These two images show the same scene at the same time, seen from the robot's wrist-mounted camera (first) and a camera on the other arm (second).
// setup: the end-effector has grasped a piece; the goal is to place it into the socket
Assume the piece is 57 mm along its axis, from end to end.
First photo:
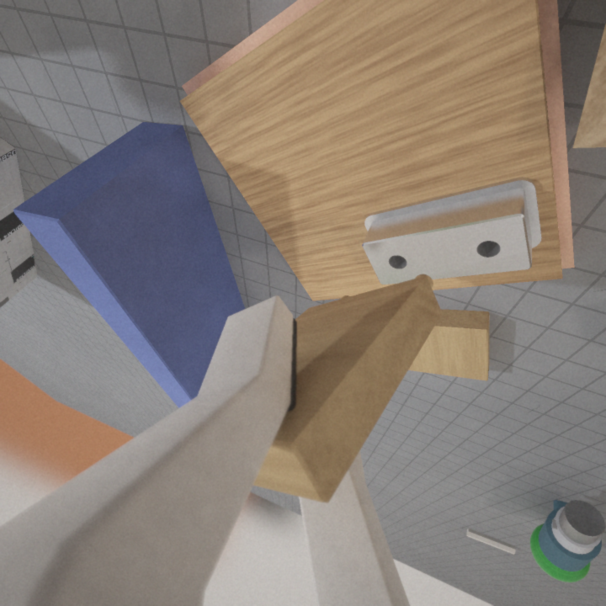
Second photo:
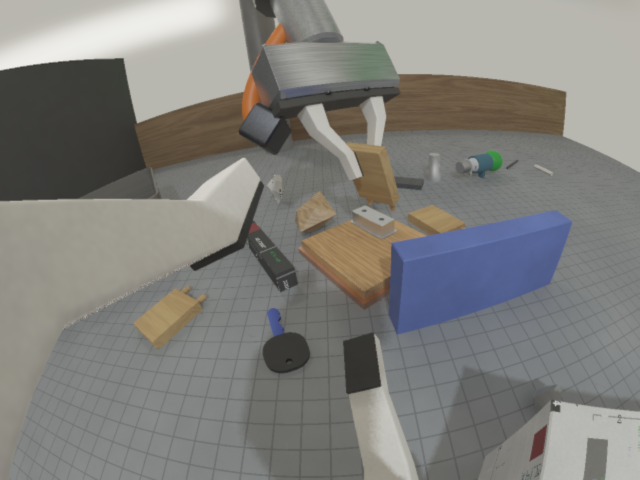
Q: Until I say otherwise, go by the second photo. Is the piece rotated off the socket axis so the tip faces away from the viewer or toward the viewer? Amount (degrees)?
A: 16° away

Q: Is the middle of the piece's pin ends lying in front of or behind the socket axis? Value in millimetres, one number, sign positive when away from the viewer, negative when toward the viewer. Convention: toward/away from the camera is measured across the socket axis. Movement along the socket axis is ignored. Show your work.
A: The second photo: tip at (381, 206), socket at (372, 214)
The first photo: tip at (383, 292), socket at (439, 256)
Let g be the gap along the axis, d the offset away from the second photo's camera, and s the offset to the right in the second photo
s ≈ 7.8 mm
In the second photo it looks 6.3 mm out along the axis: 0.89 g + 0.46 d - 0.01 s = 6.3
In the first photo it looks -11.3 mm across the axis (right is positive): 0.95 d - 0.32 s = -11.3
Solving: g = 12.0 mm, d = -9.3 mm
So: -9.3

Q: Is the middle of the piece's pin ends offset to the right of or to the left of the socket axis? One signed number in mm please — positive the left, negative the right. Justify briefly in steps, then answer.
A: Tip at (381, 206), socket at (372, 214)
Gap along the axis ≈ 12.0 mm
Pushed straight in, it lands at (382, 219)
Its miss has a component of 9.3 px to the right
Scale that way ≈ 1.18 px/mm
Offset = 9.3 / 1.18 = 7.9 mm
So: -7.9

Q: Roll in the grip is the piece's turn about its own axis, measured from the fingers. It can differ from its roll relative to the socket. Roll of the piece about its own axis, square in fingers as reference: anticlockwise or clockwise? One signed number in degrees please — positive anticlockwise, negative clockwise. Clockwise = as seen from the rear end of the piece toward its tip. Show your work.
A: Across its tip, its midline runs from (368, 203) to (395, 210)
Square in the fingers, that would run from (370, 201) to (393, 212)
So it's rolled about 12° anticlockwise
So: 12

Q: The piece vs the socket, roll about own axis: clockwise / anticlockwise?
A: Anticlockwise

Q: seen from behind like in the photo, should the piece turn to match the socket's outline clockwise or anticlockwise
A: clockwise
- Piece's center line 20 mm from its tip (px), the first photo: (347, 331)
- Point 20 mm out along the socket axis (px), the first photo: (426, 314)
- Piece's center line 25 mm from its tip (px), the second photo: (374, 182)
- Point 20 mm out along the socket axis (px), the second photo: (371, 193)
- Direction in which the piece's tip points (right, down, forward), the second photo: [0.37, 0.64, 0.67]
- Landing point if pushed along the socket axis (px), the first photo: (394, 261)

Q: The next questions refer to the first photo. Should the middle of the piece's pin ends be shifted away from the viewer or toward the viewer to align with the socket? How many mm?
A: 5.4 mm toward

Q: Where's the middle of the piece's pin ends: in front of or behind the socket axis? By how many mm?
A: 5.4 mm behind

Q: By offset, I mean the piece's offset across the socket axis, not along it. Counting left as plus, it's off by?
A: 10.9 mm

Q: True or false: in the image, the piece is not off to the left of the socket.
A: False
